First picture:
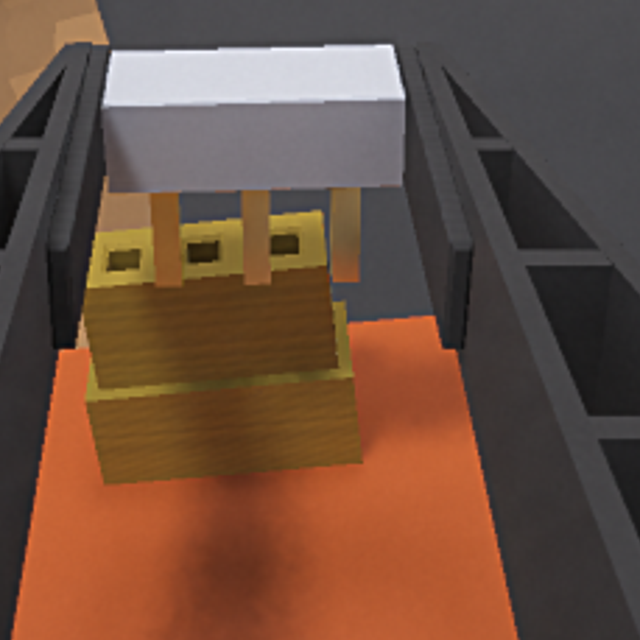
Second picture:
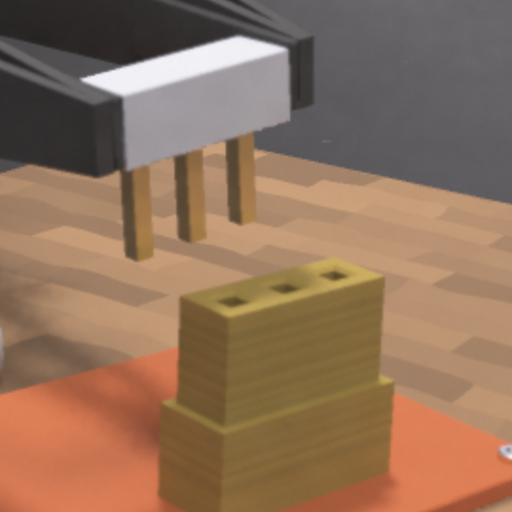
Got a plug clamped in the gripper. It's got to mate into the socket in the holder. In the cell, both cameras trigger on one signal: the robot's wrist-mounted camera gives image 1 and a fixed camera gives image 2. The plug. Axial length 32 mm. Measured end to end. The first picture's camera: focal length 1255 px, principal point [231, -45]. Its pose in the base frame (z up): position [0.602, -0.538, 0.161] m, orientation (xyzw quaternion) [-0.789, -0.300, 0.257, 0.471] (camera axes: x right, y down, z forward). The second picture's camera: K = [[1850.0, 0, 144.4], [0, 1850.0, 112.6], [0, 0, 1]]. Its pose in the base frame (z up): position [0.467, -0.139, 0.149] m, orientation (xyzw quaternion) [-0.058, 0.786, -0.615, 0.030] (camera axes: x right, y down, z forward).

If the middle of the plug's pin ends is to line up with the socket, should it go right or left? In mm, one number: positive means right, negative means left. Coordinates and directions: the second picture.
16.5
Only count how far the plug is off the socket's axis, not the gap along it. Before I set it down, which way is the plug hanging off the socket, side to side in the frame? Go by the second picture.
Left
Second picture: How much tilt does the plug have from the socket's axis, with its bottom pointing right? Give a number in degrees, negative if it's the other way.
4
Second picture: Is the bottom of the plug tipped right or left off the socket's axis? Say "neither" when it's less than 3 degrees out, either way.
right
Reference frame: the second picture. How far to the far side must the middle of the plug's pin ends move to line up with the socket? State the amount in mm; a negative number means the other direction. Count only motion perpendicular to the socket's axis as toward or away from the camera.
-5.1
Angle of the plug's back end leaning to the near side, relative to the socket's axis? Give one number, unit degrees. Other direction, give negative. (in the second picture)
4
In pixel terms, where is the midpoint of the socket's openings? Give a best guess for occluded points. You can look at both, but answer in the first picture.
[202, 249]
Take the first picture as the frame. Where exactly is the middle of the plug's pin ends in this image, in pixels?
[257, 275]
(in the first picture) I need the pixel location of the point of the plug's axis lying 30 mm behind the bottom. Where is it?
[252, 88]
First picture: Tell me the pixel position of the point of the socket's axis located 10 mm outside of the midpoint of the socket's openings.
[192, 194]
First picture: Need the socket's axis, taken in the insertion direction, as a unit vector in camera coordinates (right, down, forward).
[0.12, 0.90, 0.43]
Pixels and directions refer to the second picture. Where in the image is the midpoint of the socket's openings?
[284, 285]
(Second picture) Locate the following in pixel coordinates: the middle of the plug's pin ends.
[192, 238]
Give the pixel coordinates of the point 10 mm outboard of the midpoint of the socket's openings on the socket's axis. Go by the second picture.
[286, 231]
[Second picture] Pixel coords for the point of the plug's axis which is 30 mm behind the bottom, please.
[184, 76]
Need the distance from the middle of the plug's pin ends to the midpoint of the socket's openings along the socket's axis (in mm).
6.3 mm
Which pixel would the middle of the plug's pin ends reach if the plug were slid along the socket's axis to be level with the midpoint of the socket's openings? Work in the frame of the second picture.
[191, 272]
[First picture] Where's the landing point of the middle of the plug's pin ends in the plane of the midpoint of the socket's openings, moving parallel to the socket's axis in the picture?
[262, 311]
